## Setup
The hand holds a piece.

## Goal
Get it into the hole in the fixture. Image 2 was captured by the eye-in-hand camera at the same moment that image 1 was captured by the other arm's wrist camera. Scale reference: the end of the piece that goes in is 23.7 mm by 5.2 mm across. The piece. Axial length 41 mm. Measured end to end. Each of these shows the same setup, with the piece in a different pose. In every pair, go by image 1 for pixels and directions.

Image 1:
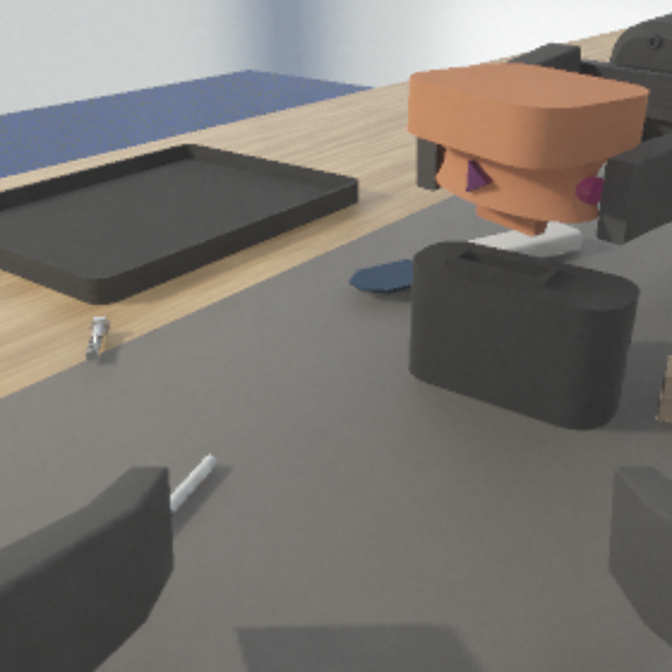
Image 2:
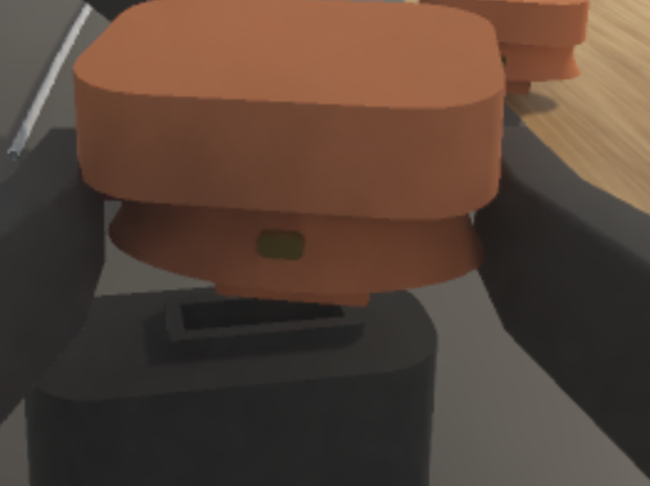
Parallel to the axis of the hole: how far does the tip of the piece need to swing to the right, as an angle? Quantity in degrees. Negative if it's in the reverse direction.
+1
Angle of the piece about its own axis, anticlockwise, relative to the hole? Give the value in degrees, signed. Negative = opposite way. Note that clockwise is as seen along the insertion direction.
-19
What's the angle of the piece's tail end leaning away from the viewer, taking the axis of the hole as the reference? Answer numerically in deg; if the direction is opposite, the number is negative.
0
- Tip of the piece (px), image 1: (509, 224)

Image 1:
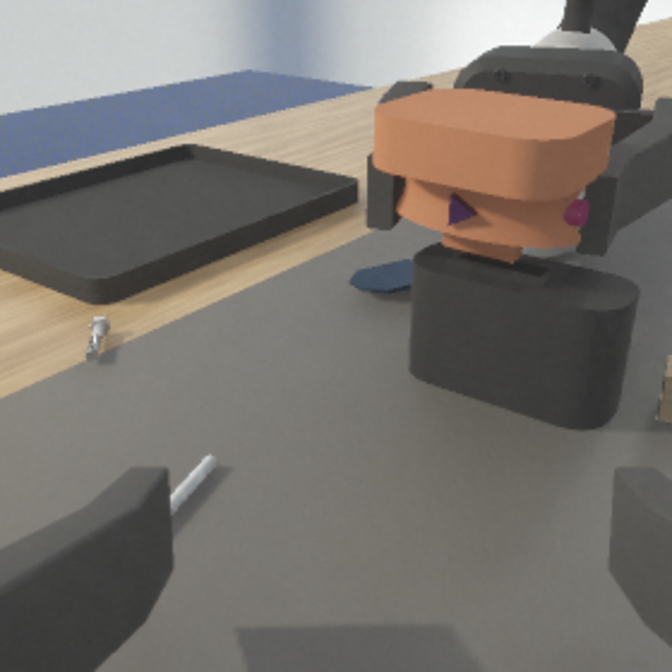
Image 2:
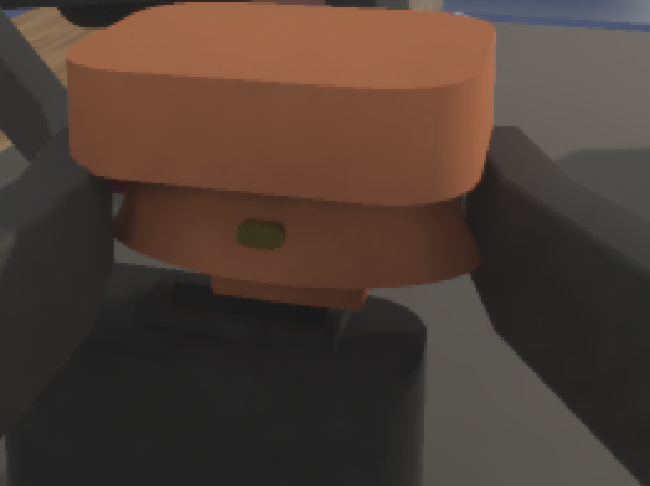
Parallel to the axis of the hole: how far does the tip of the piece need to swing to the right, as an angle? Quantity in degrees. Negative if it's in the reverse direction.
0
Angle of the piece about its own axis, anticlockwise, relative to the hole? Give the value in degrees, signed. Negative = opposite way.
-1
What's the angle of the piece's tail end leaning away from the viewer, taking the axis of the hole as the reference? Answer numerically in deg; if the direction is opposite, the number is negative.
-1
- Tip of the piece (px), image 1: (481, 251)

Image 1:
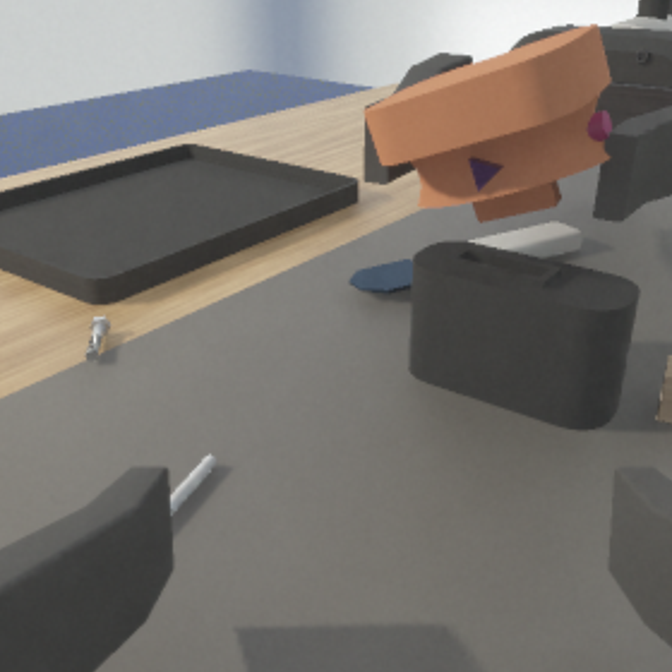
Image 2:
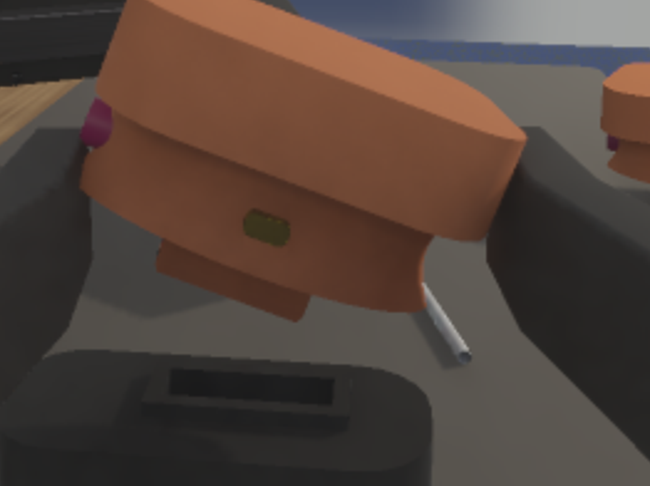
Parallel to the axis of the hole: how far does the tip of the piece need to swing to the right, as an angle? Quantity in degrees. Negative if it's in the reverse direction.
-21
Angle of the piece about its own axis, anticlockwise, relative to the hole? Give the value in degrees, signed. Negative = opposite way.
+6
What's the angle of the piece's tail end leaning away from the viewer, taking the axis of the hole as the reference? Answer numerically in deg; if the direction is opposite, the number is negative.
+3
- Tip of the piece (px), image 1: (519, 212)

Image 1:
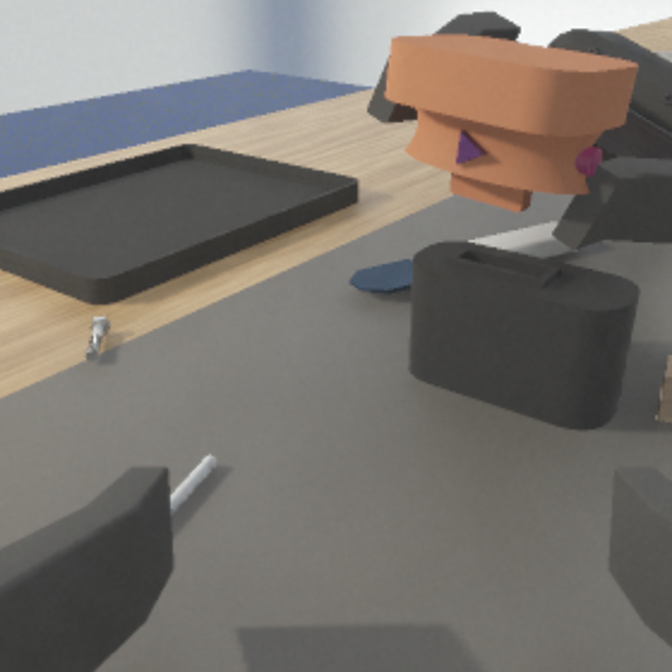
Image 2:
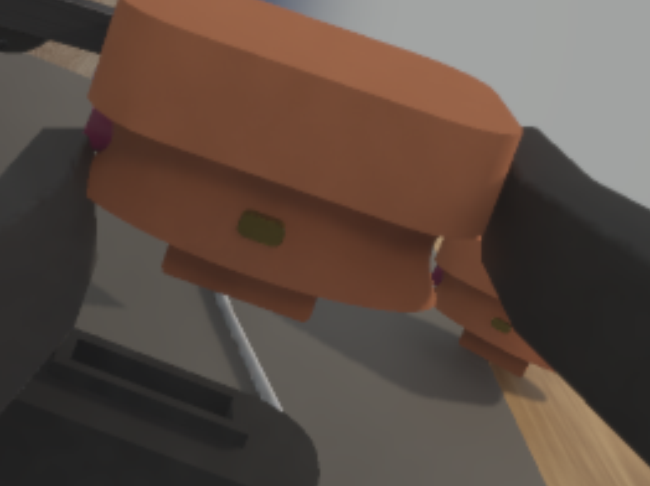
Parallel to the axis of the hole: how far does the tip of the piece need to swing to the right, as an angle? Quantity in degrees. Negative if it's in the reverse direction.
+5
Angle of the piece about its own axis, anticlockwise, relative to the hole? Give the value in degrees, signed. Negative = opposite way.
-4
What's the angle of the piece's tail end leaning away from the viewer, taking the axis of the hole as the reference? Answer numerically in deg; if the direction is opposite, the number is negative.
+2
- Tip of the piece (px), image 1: (488, 201)

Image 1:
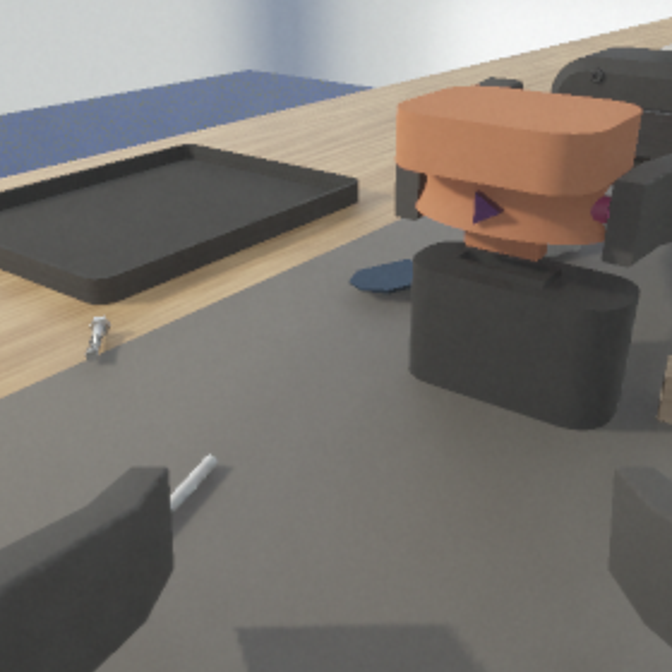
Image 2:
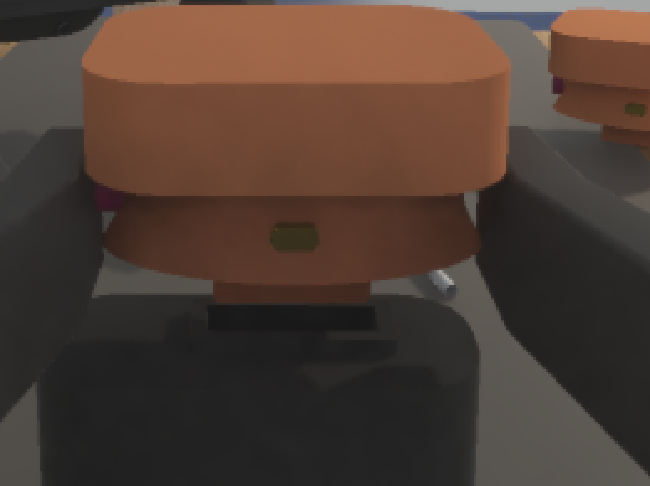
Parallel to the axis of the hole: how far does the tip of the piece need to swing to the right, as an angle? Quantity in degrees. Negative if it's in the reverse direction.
0
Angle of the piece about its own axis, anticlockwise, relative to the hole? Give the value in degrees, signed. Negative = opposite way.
0
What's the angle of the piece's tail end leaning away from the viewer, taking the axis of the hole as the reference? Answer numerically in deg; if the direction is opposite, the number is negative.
0
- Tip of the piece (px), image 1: (504, 250)
